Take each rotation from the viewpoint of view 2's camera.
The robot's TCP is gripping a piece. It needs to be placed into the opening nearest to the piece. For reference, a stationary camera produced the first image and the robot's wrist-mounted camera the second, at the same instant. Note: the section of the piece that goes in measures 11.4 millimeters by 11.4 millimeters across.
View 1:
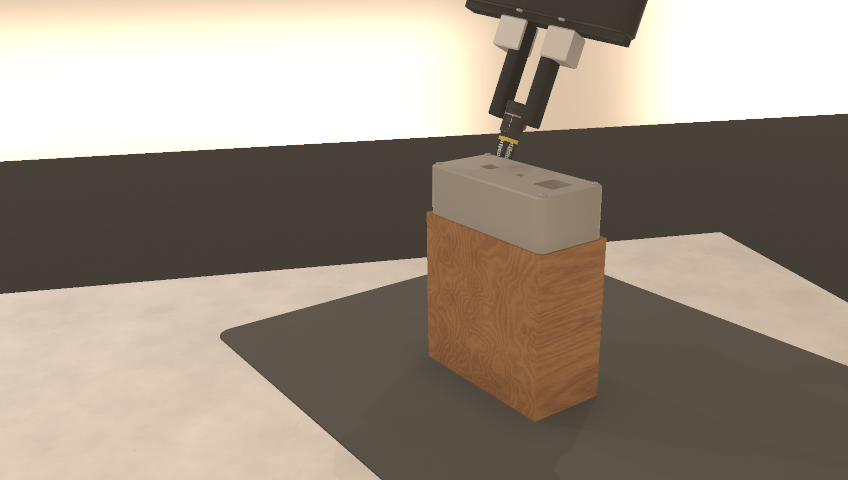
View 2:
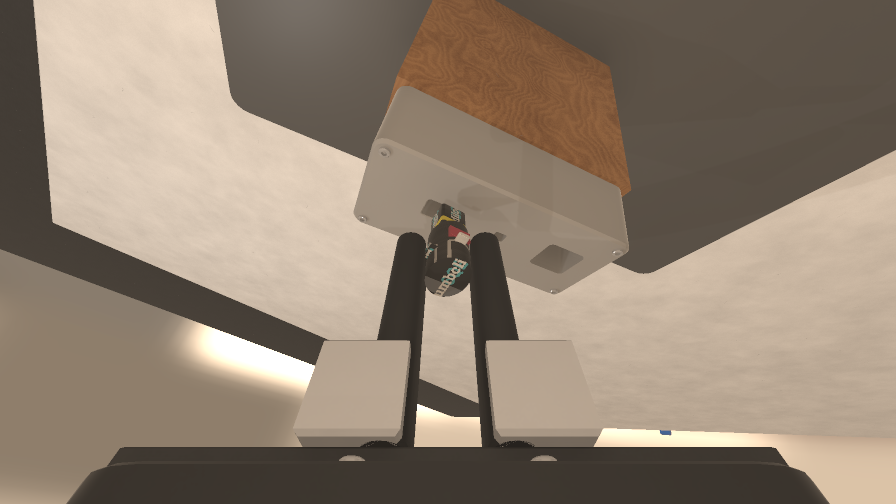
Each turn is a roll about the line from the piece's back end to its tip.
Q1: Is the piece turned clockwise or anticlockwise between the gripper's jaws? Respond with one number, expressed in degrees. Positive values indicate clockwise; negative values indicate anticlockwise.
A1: 29
